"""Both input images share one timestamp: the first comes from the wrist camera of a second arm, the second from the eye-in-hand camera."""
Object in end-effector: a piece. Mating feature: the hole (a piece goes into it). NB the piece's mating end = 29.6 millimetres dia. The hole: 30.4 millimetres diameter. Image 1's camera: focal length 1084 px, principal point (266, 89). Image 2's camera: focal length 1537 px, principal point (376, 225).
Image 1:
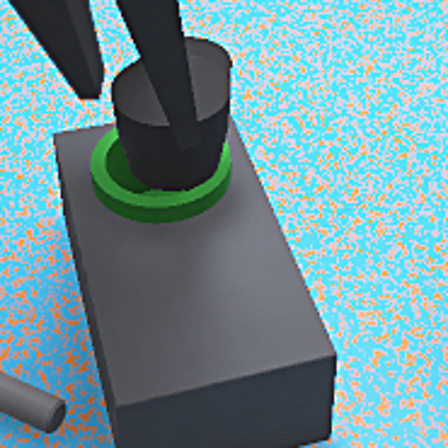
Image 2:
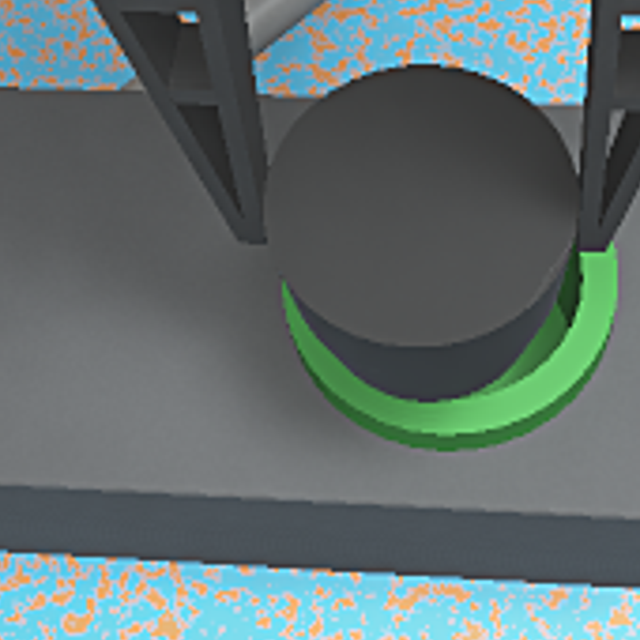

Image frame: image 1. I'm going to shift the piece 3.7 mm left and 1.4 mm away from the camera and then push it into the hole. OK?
Yes. It's already straight, so go ahead.
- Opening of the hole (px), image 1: (160, 158)
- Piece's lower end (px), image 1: (174, 160)
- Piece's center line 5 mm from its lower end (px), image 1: (173, 146)
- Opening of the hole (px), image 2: (448, 273)
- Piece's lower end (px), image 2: (429, 299)
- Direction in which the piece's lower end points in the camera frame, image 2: [0.07, 0.44, 0.90]
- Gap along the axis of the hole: 0.1 mm
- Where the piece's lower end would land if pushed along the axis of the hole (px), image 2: (429, 300)
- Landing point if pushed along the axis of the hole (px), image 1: (174, 161)
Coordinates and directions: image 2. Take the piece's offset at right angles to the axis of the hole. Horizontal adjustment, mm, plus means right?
2.4 mm
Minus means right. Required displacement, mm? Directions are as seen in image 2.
-2.4 mm
